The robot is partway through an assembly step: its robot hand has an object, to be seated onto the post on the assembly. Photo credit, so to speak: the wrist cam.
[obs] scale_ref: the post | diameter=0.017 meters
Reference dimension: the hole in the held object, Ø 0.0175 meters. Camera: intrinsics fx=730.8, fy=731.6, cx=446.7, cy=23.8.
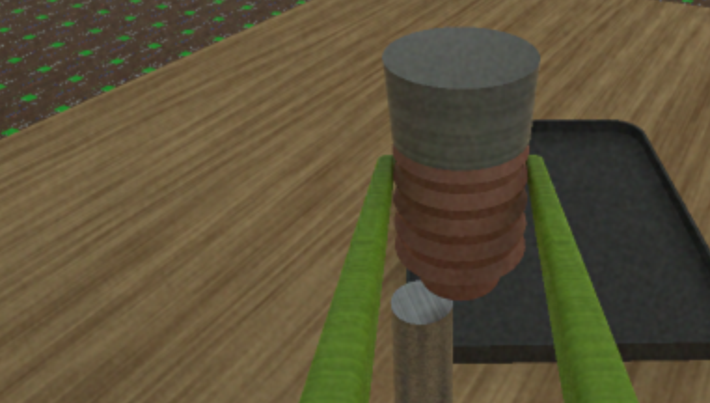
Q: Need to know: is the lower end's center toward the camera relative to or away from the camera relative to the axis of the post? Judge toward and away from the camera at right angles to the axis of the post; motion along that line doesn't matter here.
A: Toward
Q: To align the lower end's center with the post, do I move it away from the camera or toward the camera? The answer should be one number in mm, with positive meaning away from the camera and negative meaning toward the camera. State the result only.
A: +1.2
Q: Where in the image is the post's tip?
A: (422,301)
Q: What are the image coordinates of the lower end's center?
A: (459,273)
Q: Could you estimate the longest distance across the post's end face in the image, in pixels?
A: 62 px
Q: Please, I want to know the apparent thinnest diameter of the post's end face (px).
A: 44 px
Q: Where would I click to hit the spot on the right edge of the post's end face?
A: (453,301)
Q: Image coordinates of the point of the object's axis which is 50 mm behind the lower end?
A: (460,104)
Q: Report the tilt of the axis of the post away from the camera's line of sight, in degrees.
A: 49 degrees
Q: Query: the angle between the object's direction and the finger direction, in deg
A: 90 degrees
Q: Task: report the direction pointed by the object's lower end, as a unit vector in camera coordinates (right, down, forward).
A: [0.00, 0.94, 0.35]
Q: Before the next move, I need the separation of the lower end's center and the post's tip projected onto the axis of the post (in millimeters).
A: 10.3 mm
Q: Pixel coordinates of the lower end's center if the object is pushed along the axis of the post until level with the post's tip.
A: (459,304)
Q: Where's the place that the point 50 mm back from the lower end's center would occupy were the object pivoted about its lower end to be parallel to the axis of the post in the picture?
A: (460,104)
